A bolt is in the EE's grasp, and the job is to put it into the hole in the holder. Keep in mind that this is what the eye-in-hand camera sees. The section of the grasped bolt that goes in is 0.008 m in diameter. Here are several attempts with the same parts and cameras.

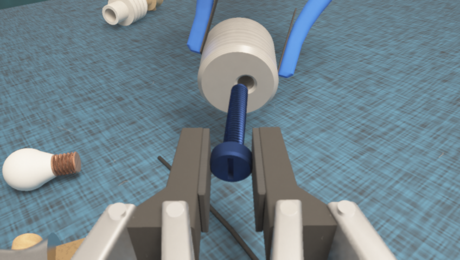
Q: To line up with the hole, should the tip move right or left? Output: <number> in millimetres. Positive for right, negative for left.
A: 2.8

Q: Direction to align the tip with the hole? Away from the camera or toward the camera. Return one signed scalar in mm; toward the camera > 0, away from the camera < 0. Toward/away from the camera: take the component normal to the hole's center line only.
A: -3.2

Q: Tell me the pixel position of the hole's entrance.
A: [245, 84]

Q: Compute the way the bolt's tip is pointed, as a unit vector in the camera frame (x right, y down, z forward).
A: [0.09, -0.64, 0.76]

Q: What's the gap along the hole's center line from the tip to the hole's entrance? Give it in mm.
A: 10.4 mm

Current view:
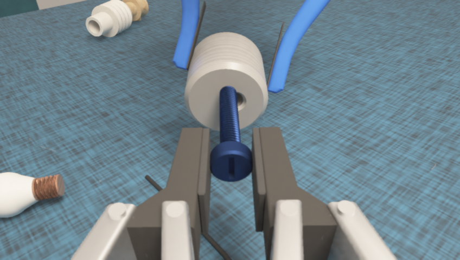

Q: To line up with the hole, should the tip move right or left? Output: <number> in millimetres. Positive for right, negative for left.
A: 3.0

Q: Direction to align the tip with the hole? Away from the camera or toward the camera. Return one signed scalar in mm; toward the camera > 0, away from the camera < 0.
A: -5.3

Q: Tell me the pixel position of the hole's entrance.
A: [234, 101]

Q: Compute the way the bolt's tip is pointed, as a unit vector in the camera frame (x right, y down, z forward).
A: [-0.03, -0.62, 0.78]

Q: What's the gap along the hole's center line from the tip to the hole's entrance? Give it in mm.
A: 0.7 mm

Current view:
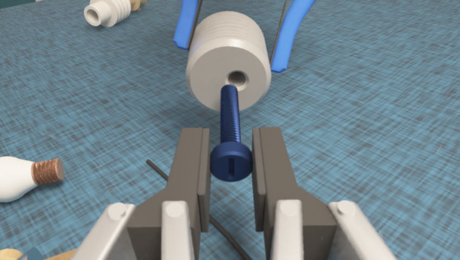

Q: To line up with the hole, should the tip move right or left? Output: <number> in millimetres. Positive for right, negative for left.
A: 3.7

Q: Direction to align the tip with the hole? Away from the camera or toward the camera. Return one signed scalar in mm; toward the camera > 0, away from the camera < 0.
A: 3.0

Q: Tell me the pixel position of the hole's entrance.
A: [236, 80]

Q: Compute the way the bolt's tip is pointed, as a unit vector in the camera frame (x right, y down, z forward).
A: [-0.02, -0.64, 0.77]

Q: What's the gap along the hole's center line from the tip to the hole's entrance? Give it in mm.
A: 3.7 mm

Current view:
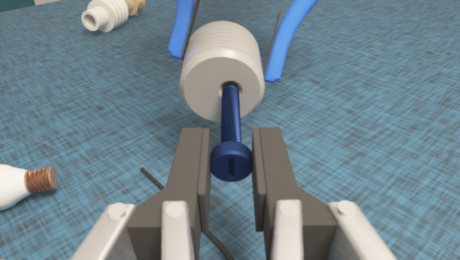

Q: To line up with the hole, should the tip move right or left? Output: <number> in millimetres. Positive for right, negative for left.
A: 0.0

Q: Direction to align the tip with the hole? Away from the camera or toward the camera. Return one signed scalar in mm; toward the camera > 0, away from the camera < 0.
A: 0.1

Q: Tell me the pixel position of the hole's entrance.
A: [230, 90]

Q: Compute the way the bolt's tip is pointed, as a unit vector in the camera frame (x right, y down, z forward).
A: [0.00, -0.63, 0.78]

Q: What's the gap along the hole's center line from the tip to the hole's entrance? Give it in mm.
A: 1.2 mm

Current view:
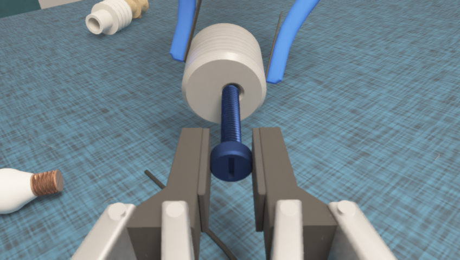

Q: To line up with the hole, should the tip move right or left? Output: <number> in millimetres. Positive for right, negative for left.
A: 0.9

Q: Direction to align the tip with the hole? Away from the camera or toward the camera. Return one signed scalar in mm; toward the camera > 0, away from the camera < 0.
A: -1.2

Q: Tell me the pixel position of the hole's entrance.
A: [232, 92]

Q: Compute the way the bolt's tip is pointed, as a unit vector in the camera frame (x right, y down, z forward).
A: [-0.01, -0.63, 0.78]

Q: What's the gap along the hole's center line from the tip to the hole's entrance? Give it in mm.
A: 1.2 mm

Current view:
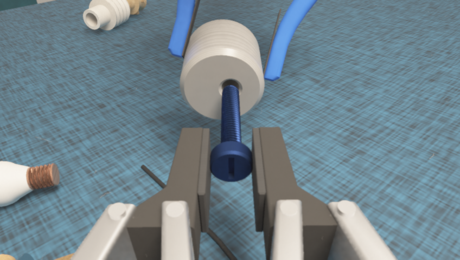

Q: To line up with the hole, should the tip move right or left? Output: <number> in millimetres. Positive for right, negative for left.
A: 0.0

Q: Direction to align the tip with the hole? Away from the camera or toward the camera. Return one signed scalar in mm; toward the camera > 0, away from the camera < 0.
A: 0.0

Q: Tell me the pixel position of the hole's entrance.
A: [230, 88]

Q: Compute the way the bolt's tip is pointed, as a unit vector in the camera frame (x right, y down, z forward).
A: [0.00, -0.63, 0.78]

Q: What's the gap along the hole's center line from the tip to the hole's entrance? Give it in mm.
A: 2.9 mm

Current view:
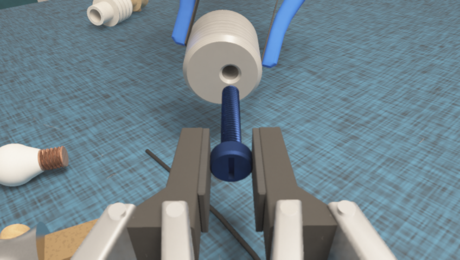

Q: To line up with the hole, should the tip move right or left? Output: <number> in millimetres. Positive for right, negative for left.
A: 0.0

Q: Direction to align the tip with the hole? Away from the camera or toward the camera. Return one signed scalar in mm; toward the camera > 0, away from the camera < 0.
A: 0.0

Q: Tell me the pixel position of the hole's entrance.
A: [230, 74]

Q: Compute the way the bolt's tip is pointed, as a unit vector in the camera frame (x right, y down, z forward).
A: [0.00, -0.63, 0.78]

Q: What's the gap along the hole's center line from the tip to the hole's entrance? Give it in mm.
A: 16.5 mm

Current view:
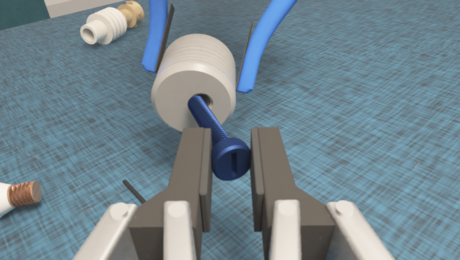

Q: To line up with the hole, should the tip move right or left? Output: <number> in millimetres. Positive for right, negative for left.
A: 2.6

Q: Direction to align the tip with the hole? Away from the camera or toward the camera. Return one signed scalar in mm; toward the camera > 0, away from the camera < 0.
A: -0.6

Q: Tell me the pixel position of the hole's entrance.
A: [201, 103]

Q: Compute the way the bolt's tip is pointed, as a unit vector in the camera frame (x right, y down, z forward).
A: [-0.35, -0.50, 0.79]

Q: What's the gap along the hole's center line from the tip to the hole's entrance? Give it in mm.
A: 1.5 mm
